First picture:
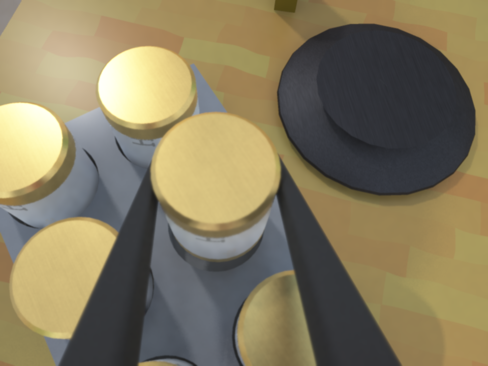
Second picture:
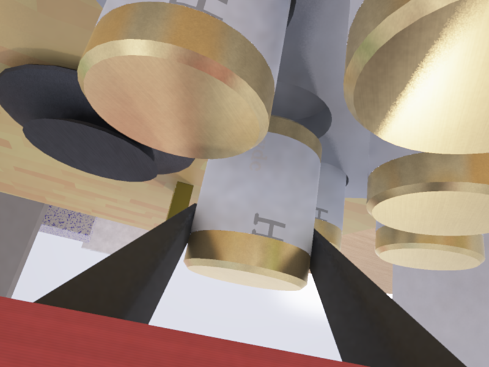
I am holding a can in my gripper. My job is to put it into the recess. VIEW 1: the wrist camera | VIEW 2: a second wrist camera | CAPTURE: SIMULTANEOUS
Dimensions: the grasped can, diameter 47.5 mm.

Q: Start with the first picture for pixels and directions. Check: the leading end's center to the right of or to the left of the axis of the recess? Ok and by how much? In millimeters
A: 1 mm right

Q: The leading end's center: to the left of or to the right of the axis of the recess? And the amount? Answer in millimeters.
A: 1 mm right

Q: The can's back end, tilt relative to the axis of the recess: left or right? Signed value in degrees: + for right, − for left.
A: +0.1
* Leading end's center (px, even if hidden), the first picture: (218, 215)
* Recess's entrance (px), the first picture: (216, 223)
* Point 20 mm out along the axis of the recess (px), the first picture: (215, 211)
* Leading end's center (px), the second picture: (267, 142)
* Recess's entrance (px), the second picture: (274, 118)
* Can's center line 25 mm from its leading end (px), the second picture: (258, 194)
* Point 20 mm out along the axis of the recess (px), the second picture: (268, 156)
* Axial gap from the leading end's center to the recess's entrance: 13 mm
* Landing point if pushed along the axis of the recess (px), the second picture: (272, 117)
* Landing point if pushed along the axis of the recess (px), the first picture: (218, 222)

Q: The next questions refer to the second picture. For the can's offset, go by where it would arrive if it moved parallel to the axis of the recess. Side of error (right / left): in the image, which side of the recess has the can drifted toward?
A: Left

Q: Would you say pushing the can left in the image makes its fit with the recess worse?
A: Yes
